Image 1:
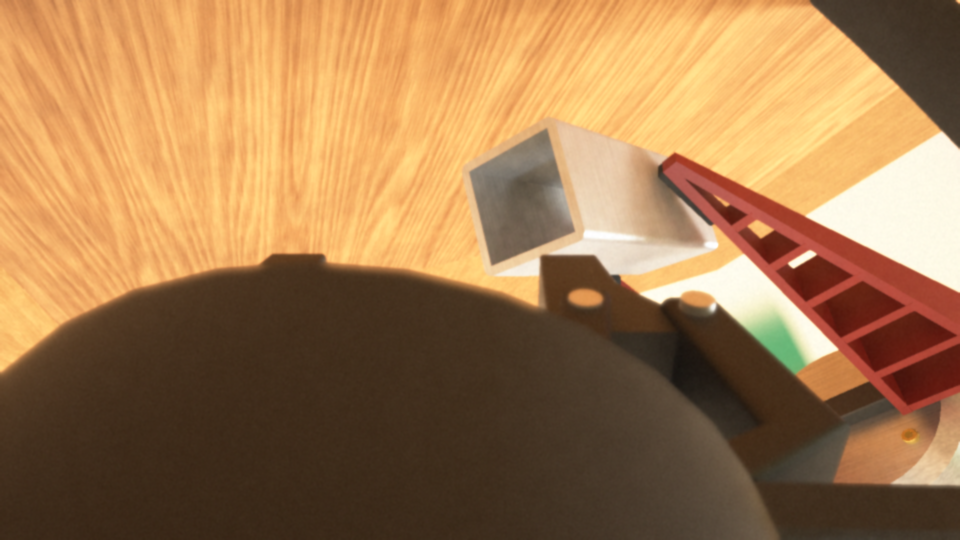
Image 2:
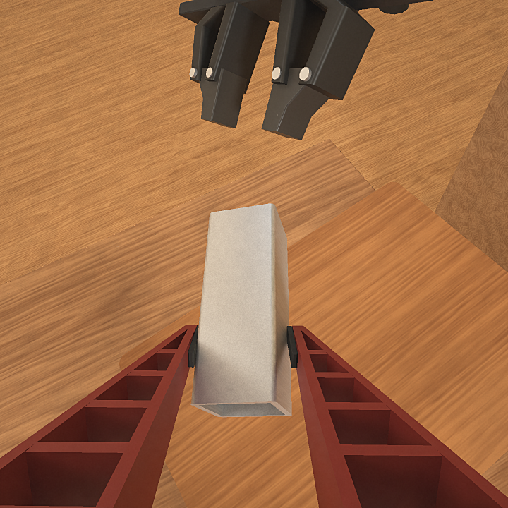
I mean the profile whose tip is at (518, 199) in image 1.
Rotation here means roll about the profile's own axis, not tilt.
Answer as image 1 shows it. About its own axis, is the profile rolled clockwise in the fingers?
yes
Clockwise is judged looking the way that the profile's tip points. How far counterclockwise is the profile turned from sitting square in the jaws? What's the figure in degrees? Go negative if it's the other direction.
15
